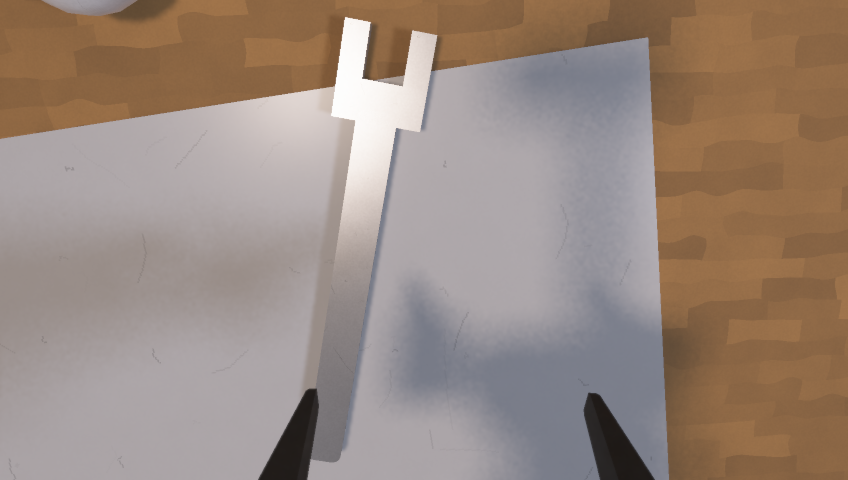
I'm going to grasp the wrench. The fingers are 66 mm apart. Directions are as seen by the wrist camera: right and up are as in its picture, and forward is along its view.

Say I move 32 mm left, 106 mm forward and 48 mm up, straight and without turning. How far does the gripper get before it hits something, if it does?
About 104 mm

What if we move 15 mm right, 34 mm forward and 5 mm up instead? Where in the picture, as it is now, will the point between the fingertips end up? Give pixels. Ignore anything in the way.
(494, 351)

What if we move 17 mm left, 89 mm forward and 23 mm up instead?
(399, 279)

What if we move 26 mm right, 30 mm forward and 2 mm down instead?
(534, 377)

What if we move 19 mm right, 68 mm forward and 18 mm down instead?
(496, 397)

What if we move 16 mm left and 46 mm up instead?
(387, 212)

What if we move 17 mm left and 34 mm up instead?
(382, 260)
